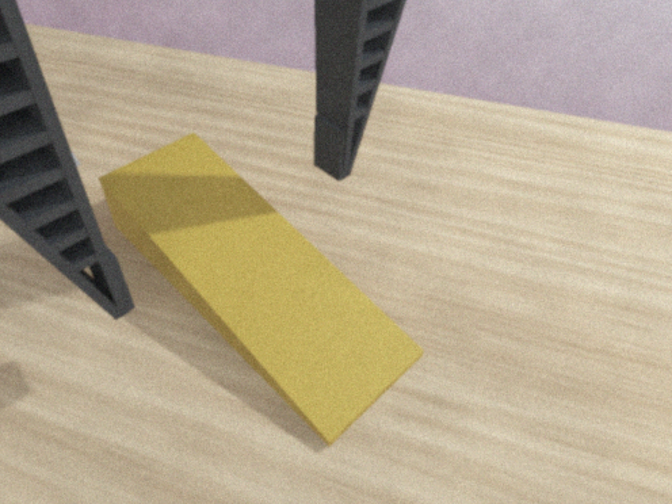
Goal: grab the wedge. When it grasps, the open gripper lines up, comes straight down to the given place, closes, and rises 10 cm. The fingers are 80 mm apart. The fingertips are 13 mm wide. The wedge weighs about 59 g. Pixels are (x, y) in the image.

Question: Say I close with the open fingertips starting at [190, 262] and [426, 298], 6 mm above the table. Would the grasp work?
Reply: No
